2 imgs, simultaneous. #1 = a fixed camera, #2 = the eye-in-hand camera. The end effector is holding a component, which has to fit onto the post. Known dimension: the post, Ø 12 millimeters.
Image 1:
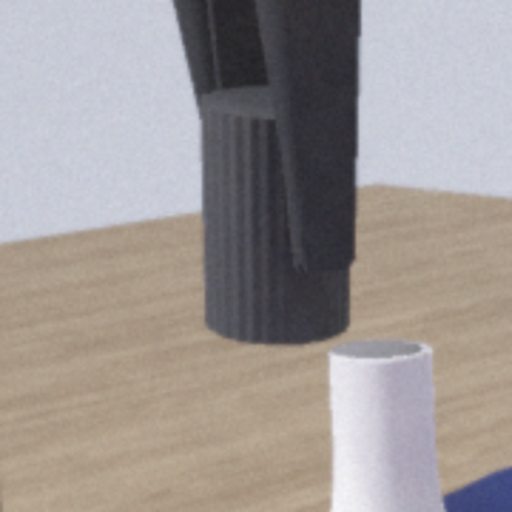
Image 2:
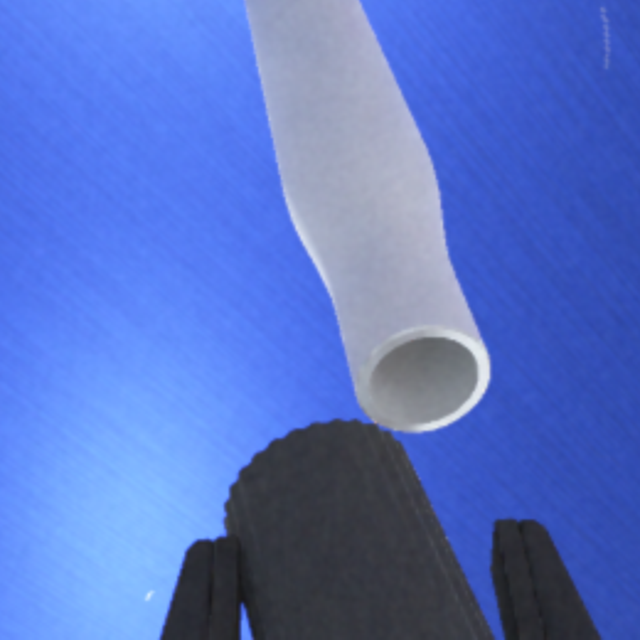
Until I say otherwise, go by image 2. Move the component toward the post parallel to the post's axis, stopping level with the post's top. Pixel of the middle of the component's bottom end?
(315, 474)
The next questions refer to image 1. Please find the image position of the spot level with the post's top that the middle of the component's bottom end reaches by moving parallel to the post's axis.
(278, 342)
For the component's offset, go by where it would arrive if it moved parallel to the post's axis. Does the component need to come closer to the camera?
Yes.
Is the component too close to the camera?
No.
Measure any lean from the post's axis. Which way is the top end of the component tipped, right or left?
It's tipped right.
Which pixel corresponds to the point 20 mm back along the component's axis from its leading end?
(276, 154)
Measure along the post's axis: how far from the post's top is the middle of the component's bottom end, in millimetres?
2.4 mm
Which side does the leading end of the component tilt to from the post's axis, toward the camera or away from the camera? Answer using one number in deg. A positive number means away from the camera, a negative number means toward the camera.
7
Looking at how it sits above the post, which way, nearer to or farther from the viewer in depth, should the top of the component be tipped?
Away from the viewer
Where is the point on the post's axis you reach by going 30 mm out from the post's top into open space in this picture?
(367, 84)
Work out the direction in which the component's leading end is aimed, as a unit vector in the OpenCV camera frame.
[-0.06, 0.89, 0.45]
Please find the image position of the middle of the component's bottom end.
(277, 323)
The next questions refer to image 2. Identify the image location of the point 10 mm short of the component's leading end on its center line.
(353, 591)
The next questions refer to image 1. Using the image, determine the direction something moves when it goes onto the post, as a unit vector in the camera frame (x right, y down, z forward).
[0.01, 0.94, 0.35]
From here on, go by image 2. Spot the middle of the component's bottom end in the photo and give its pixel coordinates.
(319, 495)
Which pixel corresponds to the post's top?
(424, 381)
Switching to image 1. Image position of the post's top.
(380, 349)
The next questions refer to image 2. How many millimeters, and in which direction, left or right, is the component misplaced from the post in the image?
11.2 mm, left
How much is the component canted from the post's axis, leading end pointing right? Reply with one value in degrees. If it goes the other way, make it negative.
-8
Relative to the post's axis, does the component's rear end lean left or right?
right
